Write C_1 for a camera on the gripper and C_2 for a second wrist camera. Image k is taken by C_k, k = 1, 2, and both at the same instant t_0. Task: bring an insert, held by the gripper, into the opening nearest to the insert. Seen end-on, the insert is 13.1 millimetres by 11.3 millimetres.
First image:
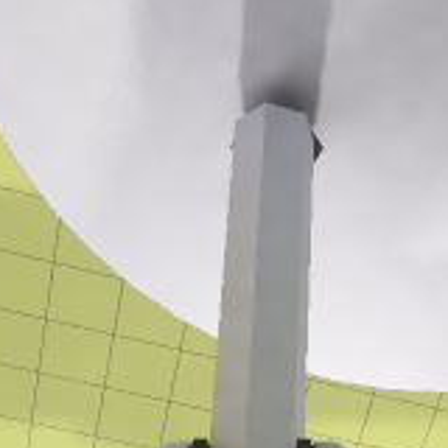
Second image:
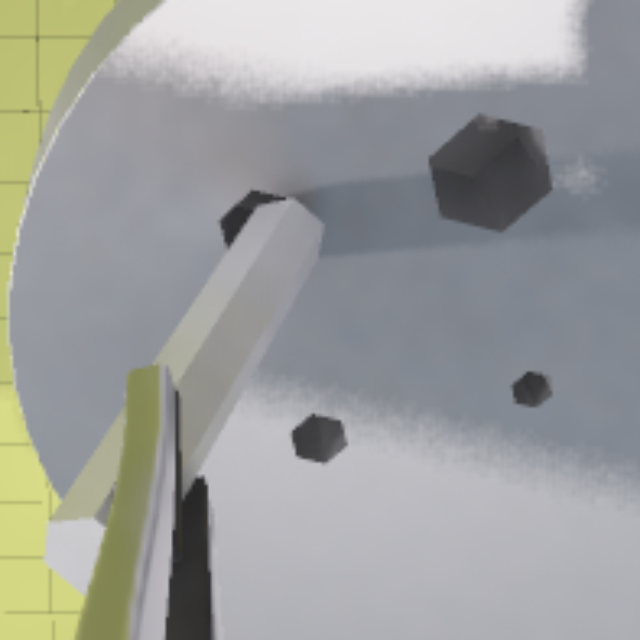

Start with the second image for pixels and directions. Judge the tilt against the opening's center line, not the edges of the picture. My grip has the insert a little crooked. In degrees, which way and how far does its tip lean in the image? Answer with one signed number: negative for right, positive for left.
-21°
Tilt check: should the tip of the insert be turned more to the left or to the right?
left
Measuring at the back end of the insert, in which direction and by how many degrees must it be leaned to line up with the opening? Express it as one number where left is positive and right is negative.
-21°
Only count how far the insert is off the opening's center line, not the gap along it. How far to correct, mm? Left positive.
3.9 mm
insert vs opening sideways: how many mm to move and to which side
3.9 mm, left
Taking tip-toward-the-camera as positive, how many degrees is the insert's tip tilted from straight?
3 degrees
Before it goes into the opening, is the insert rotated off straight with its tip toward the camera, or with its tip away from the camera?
It's rotated with its tip toward the camera.
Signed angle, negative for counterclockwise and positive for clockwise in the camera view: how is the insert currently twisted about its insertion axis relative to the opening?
23°
